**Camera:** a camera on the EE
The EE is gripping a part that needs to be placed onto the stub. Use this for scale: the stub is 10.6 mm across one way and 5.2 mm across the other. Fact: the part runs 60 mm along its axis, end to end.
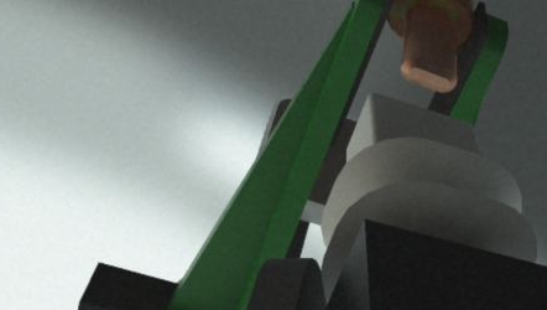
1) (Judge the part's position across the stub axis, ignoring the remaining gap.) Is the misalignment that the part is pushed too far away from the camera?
No
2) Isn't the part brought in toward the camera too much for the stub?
Yes
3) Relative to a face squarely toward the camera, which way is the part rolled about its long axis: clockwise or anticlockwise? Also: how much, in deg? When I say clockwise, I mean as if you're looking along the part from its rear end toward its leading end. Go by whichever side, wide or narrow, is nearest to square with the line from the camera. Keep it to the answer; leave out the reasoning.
clockwise, 29.3°
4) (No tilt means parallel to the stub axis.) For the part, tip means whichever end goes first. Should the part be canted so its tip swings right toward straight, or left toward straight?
Right
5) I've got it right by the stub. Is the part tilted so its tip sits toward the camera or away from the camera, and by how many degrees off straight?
Tip away from the camera, 5.0°
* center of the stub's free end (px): (429, 79)
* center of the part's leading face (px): (409, 138)
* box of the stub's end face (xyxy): [408, 68, 449, 89]
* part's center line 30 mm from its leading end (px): (429, 266)
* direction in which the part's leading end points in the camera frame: [-0.12, -0.60, 0.79]
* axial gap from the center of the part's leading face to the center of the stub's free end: 25.0 mm
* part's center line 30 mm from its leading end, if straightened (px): (401, 282)
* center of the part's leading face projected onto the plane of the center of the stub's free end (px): (413, 55)
